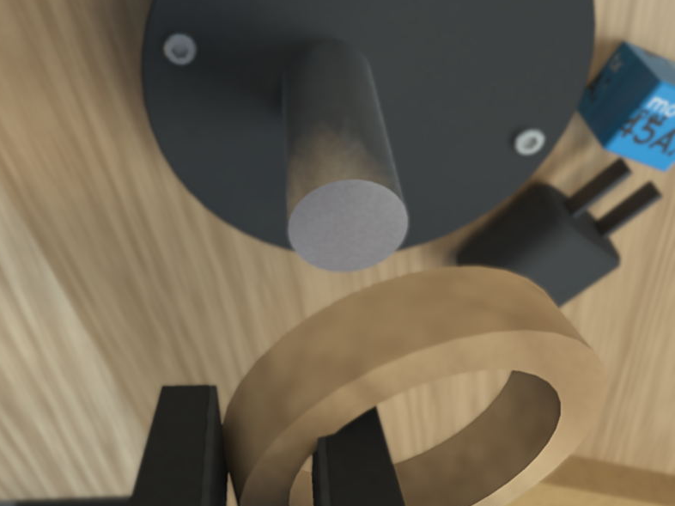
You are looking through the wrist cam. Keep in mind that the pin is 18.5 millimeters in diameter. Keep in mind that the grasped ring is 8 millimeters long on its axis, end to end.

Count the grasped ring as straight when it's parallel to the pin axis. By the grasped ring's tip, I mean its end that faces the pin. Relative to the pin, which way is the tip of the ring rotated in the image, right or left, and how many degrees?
Left, 15 degrees
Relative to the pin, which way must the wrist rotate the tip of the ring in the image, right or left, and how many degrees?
Right, 15 degrees
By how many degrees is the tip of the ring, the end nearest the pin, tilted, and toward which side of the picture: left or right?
15° to the left
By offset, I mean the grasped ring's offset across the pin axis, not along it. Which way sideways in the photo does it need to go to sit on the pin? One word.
left
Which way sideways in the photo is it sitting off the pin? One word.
right
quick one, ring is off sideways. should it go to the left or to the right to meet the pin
to the left
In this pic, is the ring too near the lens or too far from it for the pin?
Too near
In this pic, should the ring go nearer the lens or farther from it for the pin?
Farther
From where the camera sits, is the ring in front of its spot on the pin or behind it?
in front
